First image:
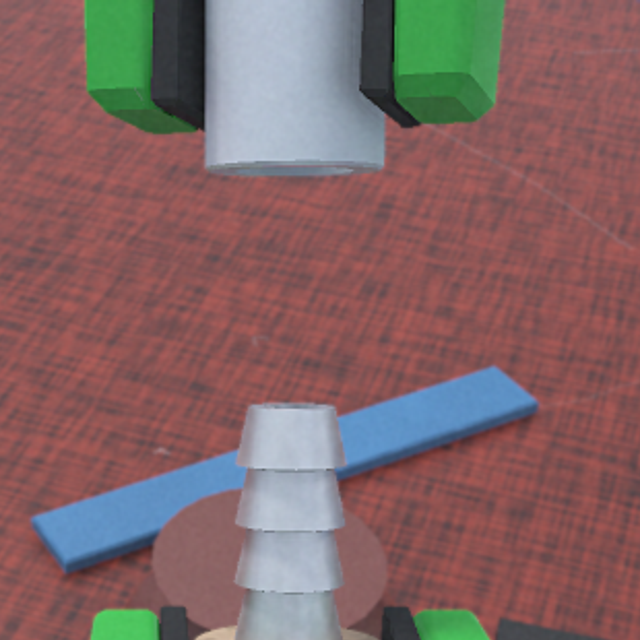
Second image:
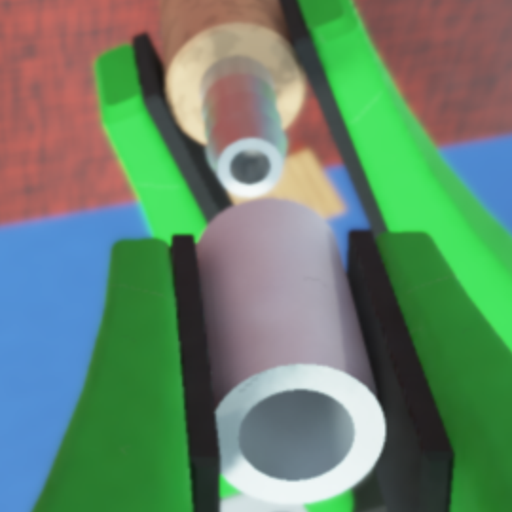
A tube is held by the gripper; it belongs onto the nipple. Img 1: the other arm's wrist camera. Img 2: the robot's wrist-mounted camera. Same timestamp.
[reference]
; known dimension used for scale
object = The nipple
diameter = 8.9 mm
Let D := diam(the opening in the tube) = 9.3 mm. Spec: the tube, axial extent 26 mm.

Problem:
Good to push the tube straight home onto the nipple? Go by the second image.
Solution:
Yes. It's lined up and straight, so slide it straight on.
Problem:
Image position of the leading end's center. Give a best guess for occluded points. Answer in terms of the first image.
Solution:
[294, 171]
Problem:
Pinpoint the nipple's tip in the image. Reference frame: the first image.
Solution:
[291, 406]
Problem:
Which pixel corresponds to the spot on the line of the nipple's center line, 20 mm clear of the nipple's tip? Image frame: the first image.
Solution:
[295, 152]
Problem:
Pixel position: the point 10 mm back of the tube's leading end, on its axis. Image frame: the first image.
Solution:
[295, 40]
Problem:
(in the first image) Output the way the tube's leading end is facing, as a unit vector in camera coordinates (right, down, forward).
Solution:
[0.00, 0.99, 0.13]
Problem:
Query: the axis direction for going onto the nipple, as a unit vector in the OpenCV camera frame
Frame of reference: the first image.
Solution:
[0.00, 0.99, 0.13]
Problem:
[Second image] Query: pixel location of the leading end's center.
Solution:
[266, 259]
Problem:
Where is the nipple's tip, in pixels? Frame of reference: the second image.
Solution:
[250, 167]
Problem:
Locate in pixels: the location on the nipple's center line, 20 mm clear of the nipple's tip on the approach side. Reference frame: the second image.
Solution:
[268, 267]
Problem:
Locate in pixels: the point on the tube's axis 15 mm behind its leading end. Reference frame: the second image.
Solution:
[282, 351]
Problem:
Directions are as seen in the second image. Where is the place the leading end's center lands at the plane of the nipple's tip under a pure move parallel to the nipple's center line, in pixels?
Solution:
[249, 167]
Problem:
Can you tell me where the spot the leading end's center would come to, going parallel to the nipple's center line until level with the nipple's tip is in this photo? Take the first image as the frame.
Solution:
[291, 406]
